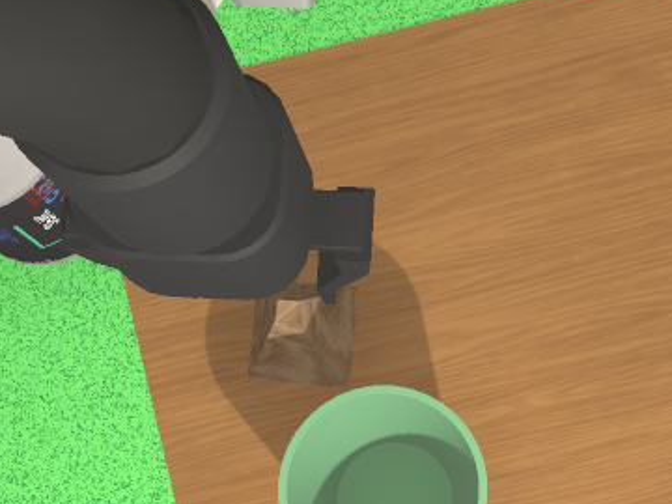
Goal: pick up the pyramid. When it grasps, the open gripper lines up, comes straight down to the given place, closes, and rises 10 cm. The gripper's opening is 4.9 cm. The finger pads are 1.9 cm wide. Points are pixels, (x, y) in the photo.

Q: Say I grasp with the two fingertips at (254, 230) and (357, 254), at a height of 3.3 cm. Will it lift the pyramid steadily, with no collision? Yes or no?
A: No
